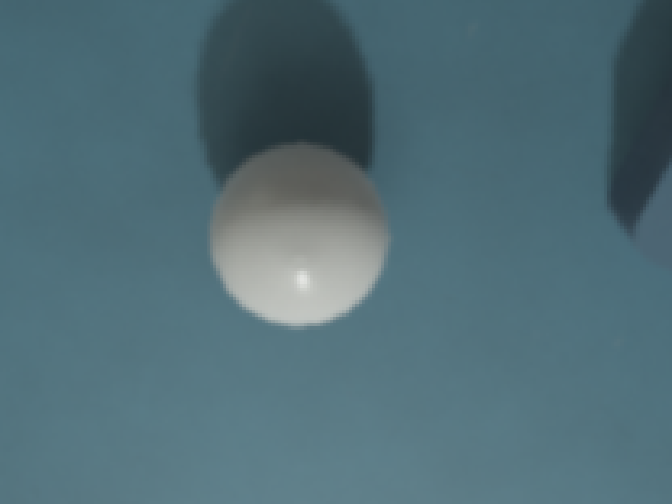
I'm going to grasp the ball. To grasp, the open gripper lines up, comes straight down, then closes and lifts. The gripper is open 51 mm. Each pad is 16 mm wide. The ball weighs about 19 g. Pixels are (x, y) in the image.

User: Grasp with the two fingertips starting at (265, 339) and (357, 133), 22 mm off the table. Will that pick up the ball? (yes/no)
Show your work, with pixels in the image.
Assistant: Way in: clear.
The fingers overlap it by 18 mm from their tips.
Width at the pads: 38 mm
Once gripped, the pads press on it about 10° from head-on.
Weight: about 19 g
Center of mass: (299, 235), 2 mm horizontally from the middle of where it's gripped
The pads can hold that.
Answer: yes
